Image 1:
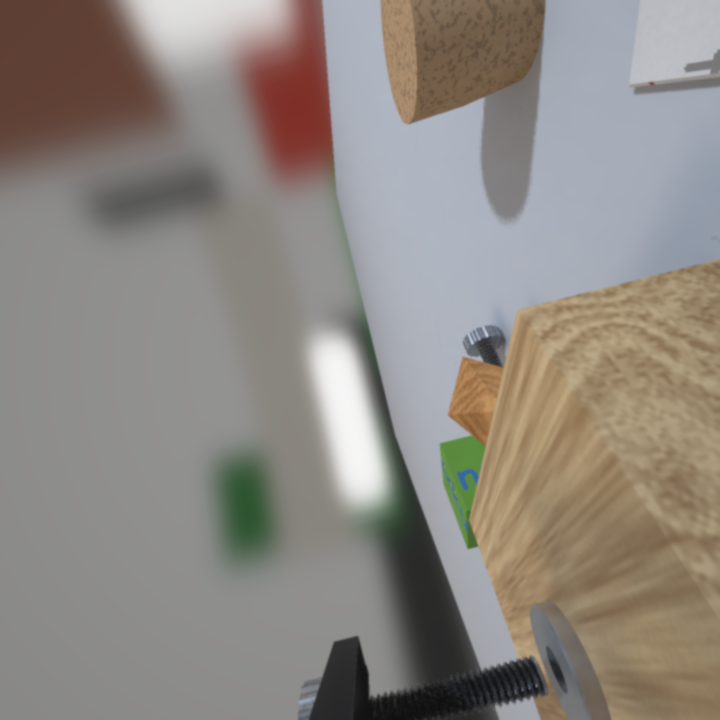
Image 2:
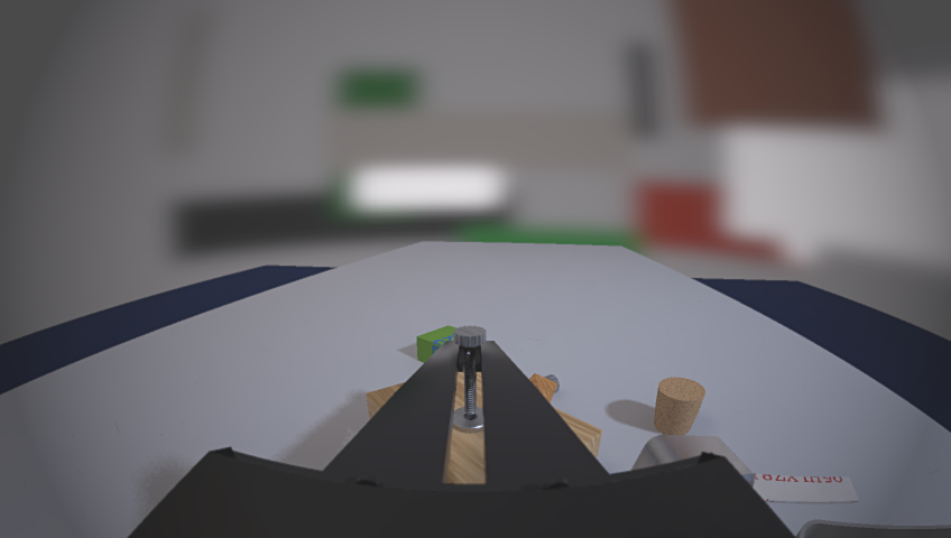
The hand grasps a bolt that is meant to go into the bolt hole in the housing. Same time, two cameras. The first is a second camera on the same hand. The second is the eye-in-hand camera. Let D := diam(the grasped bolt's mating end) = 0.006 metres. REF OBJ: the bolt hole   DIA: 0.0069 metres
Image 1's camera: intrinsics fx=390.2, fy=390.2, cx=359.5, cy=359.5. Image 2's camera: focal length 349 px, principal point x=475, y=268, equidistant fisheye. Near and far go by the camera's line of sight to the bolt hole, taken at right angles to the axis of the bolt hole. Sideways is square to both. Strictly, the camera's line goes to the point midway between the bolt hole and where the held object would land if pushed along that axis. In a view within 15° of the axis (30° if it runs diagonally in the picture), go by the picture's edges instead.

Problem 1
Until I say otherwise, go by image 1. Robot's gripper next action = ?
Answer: It's lined up and straight, so guide it straight in.
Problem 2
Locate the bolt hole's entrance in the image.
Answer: x=556, y=669
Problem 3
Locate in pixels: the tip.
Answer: x=540, y=674
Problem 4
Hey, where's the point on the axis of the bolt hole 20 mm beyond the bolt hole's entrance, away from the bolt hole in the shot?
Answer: x=447, y=696
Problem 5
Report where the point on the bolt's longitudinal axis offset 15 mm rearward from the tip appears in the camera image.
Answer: x=458, y=695
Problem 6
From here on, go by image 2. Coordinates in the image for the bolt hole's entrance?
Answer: x=470, y=416
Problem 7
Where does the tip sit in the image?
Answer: x=470, y=411
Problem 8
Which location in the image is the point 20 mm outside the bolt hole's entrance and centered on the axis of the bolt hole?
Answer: x=470, y=381
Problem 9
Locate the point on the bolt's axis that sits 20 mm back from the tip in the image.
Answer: x=470, y=375
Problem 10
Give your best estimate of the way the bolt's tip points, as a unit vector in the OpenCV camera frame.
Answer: [0.00, 0.99, 0.17]
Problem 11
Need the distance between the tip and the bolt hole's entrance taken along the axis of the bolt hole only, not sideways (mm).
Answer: 3
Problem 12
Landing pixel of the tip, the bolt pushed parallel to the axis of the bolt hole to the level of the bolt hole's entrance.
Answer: x=470, y=416
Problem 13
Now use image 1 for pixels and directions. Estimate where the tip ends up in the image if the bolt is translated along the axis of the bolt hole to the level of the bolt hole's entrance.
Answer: x=556, y=670
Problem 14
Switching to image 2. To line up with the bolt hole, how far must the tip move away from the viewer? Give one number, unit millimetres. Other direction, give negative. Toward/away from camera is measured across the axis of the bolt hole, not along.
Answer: 0
